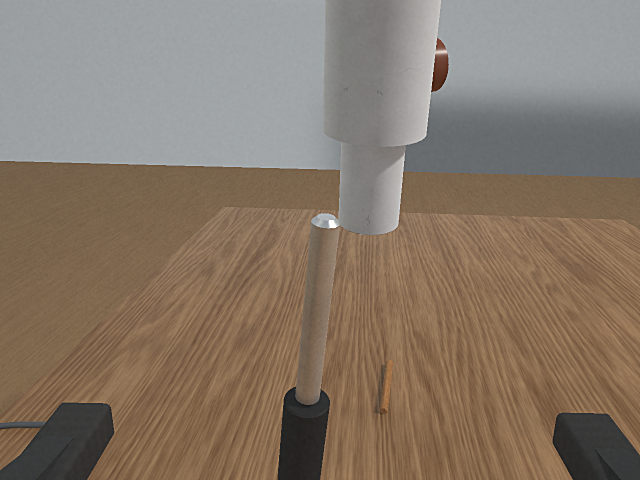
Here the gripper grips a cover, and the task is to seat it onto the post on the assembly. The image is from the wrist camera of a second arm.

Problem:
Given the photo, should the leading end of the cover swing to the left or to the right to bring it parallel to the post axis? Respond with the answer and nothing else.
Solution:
left
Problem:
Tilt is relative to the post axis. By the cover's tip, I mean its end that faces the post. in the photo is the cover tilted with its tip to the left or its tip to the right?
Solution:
right
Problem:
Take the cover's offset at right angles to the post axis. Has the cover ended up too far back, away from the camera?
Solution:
No
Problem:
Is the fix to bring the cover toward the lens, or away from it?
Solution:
Away from the lens, 28.3 mm.
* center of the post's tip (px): [326, 216]
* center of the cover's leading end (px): [368, 222]
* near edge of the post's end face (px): [325, 220]
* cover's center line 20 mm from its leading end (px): [373, 136]
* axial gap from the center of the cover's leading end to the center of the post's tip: 12.4 mm
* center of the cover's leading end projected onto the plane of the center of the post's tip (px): [361, 270]
